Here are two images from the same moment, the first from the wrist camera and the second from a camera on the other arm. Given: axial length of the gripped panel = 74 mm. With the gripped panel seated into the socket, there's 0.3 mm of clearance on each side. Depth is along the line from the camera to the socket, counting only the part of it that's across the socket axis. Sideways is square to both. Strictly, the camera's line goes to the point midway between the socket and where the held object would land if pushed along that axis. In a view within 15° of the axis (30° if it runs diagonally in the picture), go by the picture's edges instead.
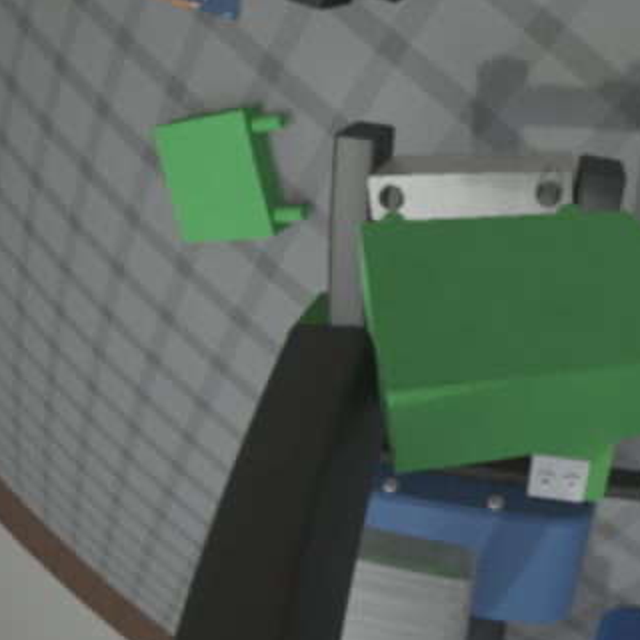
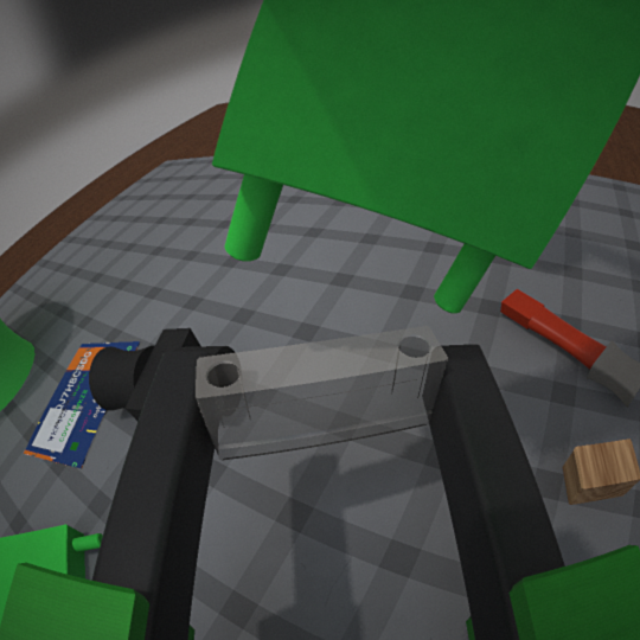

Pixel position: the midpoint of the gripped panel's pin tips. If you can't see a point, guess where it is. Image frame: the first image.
[481, 218]
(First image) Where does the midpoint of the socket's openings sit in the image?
[468, 195]
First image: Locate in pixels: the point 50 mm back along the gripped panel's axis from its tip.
[548, 323]
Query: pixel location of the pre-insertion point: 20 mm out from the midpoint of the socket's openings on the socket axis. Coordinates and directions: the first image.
[454, 222]
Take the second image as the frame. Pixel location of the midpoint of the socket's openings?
[322, 360]
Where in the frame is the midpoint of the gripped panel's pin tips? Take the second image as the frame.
[353, 280]
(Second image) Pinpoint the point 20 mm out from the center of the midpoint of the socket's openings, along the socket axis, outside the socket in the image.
[320, 277]
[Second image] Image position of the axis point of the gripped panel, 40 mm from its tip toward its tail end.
[453, 67]
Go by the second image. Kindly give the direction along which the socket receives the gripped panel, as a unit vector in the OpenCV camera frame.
[0.00, 0.78, 0.63]
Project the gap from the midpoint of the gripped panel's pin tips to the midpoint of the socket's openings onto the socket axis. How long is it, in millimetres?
18.3 mm
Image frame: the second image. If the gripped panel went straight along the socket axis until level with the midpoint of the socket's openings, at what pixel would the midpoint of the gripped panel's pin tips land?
[350, 355]
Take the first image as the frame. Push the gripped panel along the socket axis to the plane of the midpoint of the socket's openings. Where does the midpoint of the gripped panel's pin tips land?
[492, 194]
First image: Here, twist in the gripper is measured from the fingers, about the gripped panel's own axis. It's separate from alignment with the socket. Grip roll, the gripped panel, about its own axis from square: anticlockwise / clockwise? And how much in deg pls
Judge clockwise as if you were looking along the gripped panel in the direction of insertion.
Clockwise, 4.4°
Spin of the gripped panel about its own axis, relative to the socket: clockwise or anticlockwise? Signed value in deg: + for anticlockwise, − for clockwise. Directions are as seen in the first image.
-5.3
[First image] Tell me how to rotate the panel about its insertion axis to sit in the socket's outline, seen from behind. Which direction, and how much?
Counterclockwise, 5.3 degrees
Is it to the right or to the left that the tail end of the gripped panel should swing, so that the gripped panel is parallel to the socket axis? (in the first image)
Left
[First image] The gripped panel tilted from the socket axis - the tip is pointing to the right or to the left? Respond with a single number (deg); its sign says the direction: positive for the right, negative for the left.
-18.8
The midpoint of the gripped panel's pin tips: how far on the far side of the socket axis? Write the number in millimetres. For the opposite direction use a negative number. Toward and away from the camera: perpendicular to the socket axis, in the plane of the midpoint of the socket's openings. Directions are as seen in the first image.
-3.1
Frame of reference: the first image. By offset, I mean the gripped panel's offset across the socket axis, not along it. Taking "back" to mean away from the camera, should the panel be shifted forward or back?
back
